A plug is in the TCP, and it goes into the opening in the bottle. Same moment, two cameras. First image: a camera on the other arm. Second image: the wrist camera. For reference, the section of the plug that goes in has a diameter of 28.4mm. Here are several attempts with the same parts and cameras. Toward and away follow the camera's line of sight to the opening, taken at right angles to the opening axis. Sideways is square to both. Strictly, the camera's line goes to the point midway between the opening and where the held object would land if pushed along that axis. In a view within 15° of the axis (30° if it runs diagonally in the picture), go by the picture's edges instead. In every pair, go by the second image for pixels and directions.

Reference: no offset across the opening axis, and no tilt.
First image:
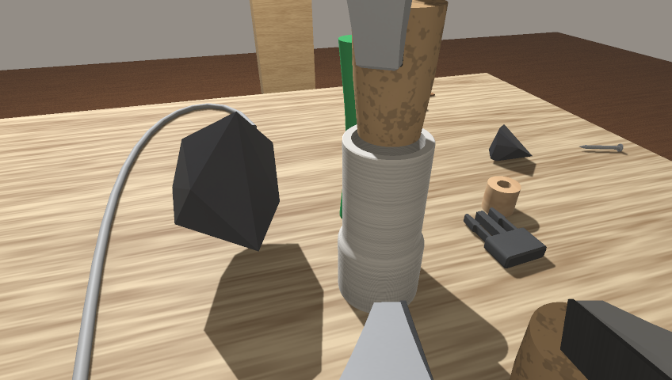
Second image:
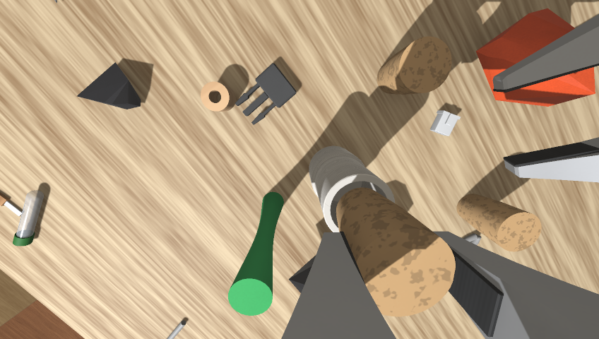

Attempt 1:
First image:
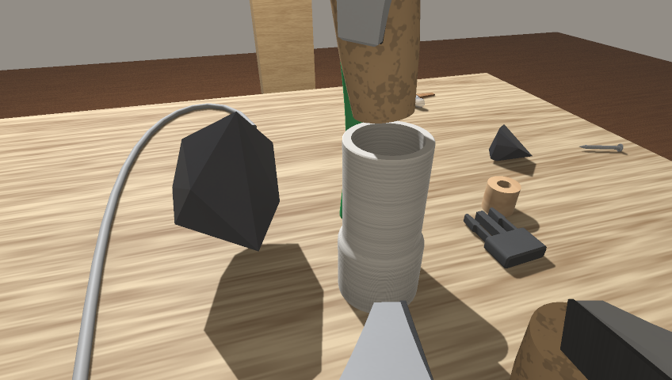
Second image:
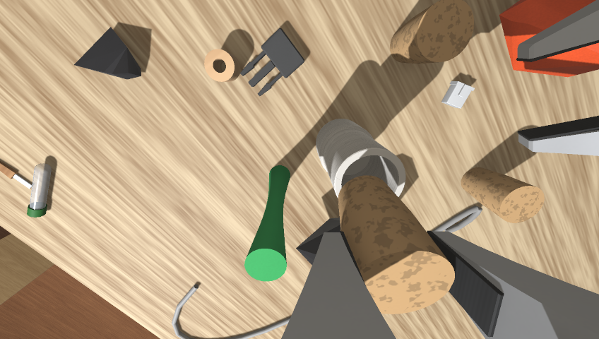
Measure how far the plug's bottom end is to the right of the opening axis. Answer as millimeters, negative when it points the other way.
-6.5
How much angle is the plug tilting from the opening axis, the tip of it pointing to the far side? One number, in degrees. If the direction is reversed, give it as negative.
-6.2
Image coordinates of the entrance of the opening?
(370, 182)
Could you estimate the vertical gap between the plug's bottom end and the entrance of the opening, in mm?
8.0

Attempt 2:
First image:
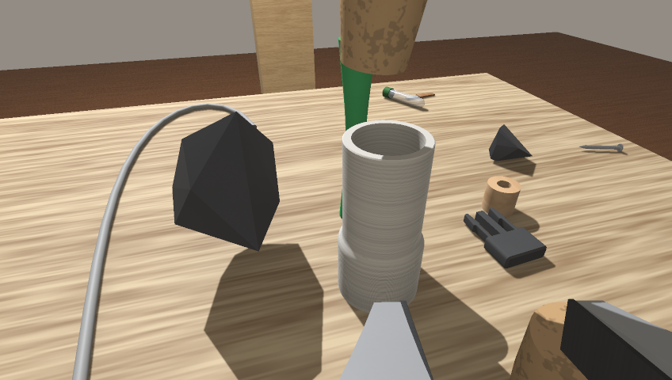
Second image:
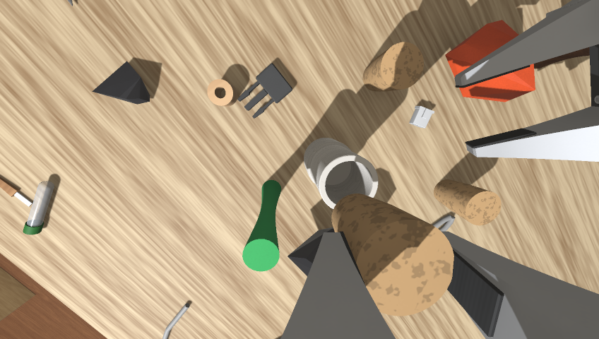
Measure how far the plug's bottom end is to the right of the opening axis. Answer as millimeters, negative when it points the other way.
-3.8
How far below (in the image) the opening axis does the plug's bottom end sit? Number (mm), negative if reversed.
+8.3
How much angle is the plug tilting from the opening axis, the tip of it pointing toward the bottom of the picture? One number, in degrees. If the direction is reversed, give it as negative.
+6.2
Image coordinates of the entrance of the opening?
(349, 184)
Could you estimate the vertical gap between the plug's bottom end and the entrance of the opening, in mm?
26.3

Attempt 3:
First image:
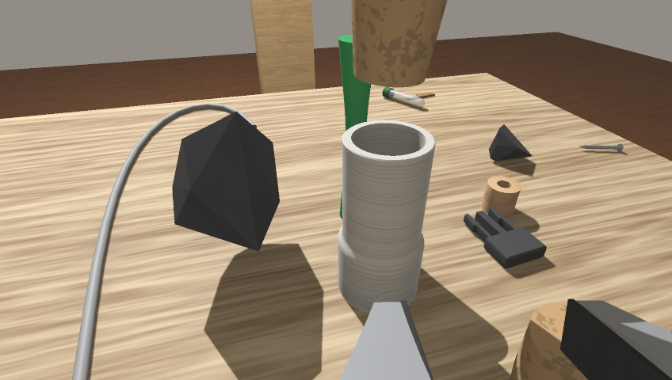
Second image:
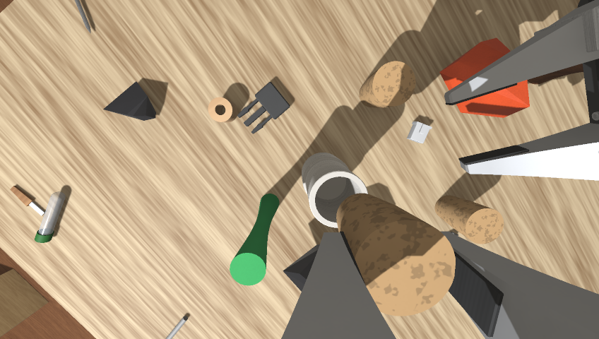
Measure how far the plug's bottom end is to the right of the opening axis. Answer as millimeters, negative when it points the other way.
+5.7
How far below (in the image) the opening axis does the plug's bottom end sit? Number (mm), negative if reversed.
+0.2
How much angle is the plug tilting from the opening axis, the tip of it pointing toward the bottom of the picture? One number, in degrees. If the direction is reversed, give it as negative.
+2.8
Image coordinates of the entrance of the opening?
(339, 200)
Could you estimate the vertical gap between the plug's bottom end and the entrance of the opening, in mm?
25.4

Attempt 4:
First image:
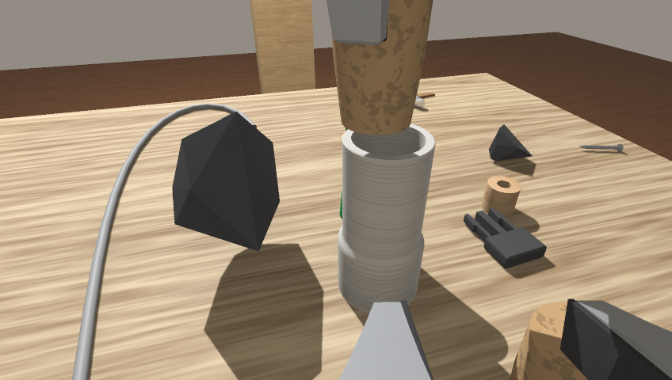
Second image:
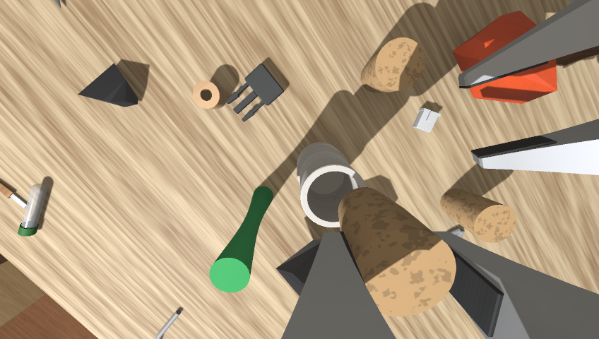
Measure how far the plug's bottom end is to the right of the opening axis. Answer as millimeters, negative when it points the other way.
+9.3
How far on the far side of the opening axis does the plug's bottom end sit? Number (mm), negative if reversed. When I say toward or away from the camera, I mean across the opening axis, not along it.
+8.1
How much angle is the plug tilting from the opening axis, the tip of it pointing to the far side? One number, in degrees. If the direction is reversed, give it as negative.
-0.3
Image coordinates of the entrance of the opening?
(334, 197)
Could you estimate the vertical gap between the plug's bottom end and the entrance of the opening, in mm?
11.7
